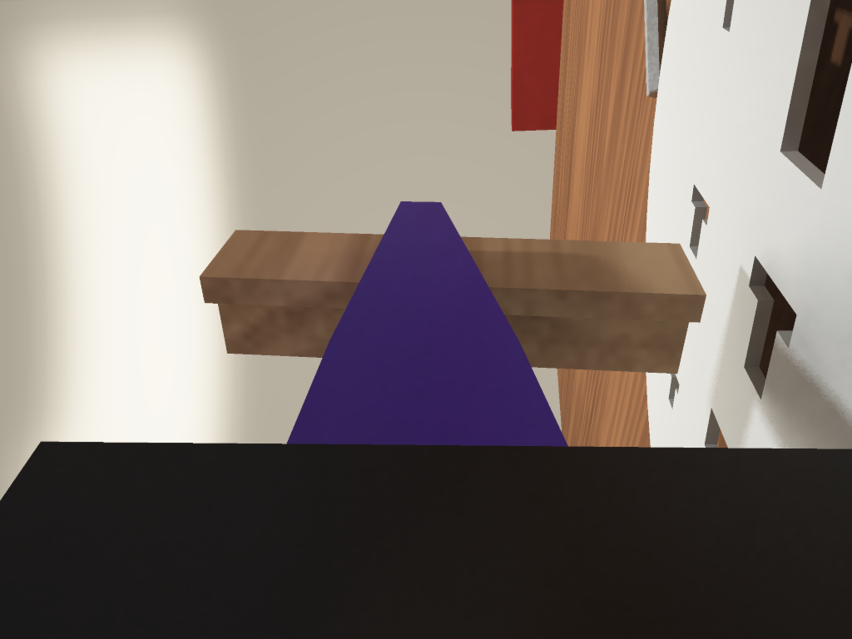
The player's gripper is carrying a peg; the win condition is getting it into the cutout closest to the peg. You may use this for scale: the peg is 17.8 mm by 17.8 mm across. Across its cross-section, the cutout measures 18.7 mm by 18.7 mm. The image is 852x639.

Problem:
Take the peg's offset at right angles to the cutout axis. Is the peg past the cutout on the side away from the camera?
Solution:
Yes

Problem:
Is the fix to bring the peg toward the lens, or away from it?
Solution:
Toward the lens, 4.4 mm.

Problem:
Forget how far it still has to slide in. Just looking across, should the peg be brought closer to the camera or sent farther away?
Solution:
closer

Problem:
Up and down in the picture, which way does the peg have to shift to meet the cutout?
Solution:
Down

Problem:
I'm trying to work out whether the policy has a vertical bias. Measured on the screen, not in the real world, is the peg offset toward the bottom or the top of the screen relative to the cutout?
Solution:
Top

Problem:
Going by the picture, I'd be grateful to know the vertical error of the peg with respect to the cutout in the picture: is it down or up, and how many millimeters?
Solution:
Up, 3.3 mm

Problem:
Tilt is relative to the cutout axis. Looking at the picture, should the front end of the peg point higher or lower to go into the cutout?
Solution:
higher

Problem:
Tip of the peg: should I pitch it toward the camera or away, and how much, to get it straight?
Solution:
Toward, 2°

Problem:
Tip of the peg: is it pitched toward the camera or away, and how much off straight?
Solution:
Away, 2°
